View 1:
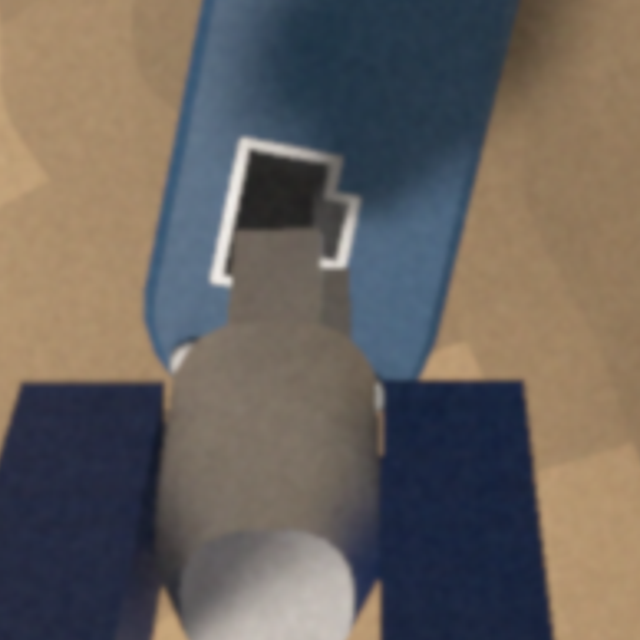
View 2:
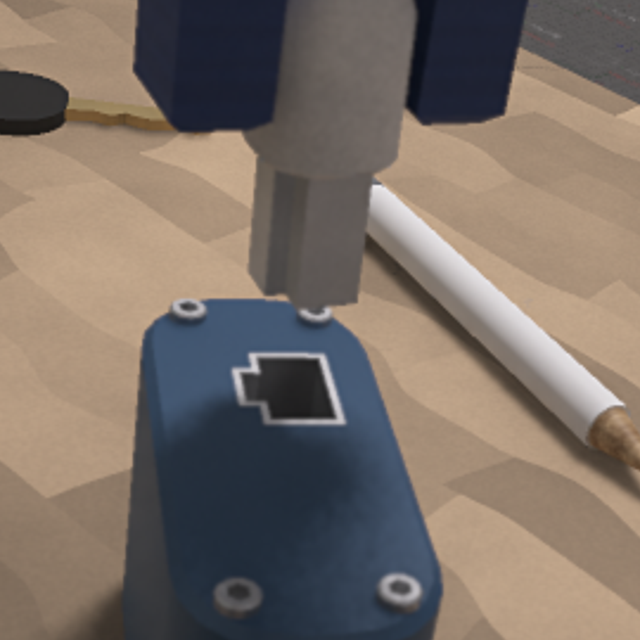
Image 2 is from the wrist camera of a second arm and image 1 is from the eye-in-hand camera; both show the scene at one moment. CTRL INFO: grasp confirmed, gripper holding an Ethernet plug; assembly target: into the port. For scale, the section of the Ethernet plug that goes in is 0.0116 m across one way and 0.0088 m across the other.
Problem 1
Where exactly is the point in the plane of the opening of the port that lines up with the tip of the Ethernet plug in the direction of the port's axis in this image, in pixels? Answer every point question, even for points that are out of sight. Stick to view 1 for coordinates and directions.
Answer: (287, 210)
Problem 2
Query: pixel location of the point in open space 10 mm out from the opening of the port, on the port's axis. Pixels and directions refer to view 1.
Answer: (269, 279)
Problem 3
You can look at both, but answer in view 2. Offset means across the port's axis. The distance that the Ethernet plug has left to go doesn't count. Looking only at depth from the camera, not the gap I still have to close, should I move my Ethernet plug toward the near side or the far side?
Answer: Toward the far side.
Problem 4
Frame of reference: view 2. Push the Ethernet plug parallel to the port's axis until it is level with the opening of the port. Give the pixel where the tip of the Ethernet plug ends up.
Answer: (290, 393)
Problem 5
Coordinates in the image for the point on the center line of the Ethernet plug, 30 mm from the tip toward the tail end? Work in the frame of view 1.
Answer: (269, 542)
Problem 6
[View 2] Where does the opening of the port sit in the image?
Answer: (295, 387)
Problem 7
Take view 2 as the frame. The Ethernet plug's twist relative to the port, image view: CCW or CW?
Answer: CCW
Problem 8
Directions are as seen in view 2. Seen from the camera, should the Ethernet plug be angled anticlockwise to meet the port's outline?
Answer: No
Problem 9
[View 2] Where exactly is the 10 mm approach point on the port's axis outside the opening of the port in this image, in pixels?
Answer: (306, 309)
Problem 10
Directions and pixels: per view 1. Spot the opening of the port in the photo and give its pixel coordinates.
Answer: (276, 219)
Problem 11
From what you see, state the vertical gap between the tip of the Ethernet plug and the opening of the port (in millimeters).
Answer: 14.1 mm
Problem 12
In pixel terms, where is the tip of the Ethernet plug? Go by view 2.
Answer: (306, 280)
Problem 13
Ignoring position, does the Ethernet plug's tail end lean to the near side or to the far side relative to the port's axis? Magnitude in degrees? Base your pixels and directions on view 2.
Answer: 0°
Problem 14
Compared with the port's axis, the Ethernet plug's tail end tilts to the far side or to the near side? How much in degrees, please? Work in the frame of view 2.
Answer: 0°
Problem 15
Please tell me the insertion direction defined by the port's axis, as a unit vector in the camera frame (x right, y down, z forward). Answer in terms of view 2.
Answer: [-0.17, 0.84, 0.52]
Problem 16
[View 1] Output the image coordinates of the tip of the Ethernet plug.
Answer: (279, 295)
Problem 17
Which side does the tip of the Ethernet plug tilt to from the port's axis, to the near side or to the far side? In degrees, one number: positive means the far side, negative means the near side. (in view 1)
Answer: -1
